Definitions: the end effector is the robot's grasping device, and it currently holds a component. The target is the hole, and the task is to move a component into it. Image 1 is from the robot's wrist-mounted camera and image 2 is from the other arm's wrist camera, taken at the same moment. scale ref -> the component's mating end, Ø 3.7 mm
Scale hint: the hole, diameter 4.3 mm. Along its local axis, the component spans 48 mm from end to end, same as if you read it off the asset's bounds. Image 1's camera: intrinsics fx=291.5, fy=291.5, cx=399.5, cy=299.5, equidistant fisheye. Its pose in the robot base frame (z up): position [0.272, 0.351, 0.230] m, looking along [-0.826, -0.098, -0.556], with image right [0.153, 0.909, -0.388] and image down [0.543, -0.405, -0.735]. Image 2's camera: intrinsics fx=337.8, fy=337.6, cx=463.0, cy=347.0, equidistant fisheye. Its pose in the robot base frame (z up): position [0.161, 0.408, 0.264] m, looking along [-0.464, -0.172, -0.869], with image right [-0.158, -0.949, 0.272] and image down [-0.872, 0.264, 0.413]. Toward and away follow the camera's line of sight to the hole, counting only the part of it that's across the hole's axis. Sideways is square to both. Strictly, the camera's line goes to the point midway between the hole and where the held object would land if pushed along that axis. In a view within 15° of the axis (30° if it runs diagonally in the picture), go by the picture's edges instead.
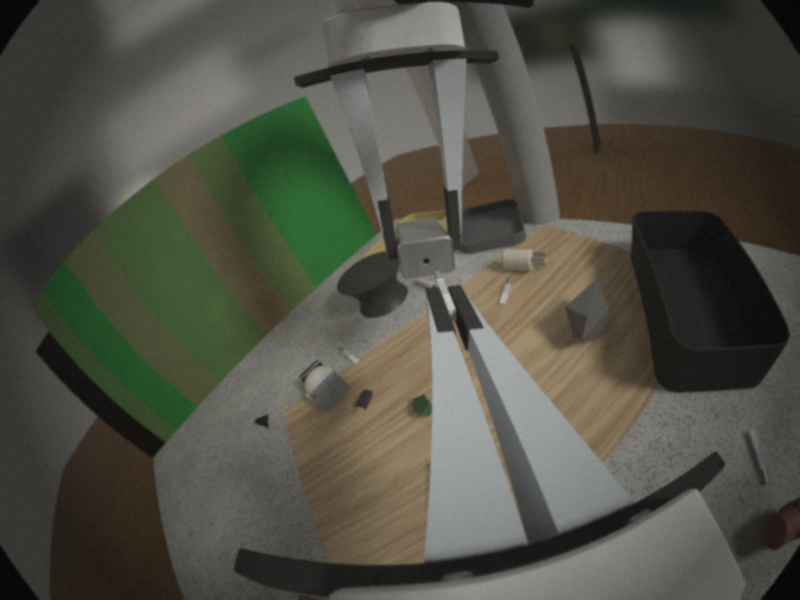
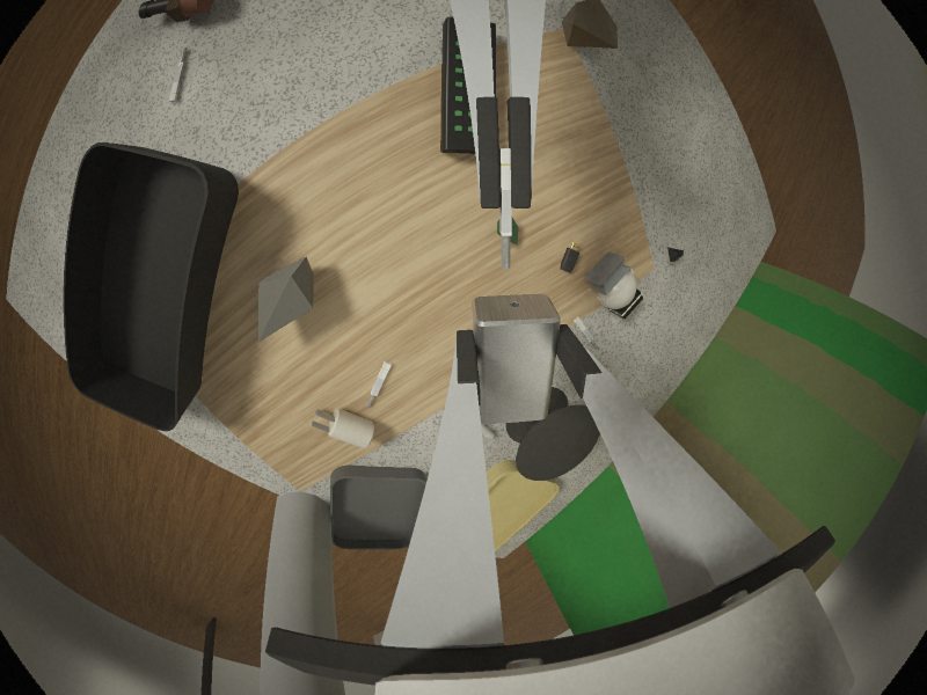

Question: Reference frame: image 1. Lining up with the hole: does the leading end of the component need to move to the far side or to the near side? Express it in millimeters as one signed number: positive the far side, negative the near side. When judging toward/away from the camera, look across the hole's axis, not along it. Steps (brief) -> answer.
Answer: Image 1: tip at x=436, y=273, hole at x=426, y=261
Image 2: tip at x=505, y=267, hole at x=515, y=304
Let g be the gap along the axis, d the offset away from image 1's camera, and s the offset to the right in image 1
s ≈ 3.3 mm
In image 1 it looks 8.9 mm out along the axis: 0.36 g + 0.93 d - 0.02 s = 8.9
In image 2 it looks 15.2 mm out along the axis: 0.89 g + 0.42 d - 0.17 s = 15.2
Solving: g = 16.1 mm, d = 3.4 mm
So: -3.4
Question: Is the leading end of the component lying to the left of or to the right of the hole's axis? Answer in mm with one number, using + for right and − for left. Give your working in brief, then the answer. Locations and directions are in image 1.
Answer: Tip at x=436, y=273, hole at x=426, y=261
Gap along the axis ≈ 16.2 mm
Pushed straight in, it lands at x=432, y=264
Its miss has a component of 5.1 px right
Scale that way ≈ 1.55 px/mm
Offset = 5.1 / 1.55 = 3.3 mm
So: 3.3
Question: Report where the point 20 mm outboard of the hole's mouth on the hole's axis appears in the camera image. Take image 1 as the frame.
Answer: x=430, y=273
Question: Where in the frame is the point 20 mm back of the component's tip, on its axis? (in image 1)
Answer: x=441, y=288
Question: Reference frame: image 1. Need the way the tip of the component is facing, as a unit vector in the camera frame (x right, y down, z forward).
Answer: [-0.03, -0.47, 0.88]
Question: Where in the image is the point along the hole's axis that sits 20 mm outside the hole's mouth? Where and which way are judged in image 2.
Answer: x=516, y=260
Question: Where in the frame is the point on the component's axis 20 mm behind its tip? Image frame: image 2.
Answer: x=505, y=220
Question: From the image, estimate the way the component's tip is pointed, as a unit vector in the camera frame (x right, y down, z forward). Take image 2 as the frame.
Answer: [0.05, 0.82, 0.56]
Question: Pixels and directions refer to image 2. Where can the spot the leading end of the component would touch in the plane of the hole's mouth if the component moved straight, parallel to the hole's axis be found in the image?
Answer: x=505, y=302
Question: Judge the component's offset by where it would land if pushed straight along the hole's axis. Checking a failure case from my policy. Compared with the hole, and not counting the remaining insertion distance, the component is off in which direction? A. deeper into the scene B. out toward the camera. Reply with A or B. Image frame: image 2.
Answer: A
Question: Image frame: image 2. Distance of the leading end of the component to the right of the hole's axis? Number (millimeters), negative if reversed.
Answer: -4.2
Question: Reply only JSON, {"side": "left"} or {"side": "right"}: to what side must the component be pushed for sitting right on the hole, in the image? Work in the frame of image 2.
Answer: {"side": "right"}
